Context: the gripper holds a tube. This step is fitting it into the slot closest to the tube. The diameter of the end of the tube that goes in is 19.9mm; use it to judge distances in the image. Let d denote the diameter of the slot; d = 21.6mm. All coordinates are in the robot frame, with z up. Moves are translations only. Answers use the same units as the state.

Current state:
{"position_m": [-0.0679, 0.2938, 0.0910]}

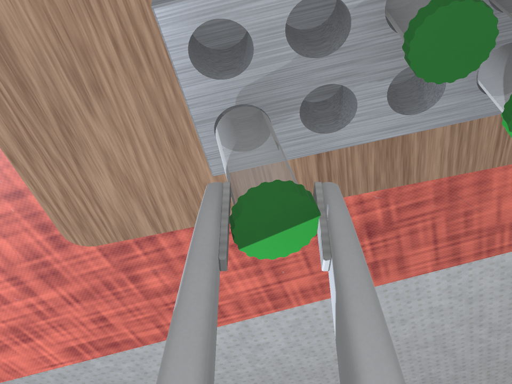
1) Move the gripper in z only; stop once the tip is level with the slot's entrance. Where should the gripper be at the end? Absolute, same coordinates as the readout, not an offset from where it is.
[-0.0679, 0.2938, 0.0820]
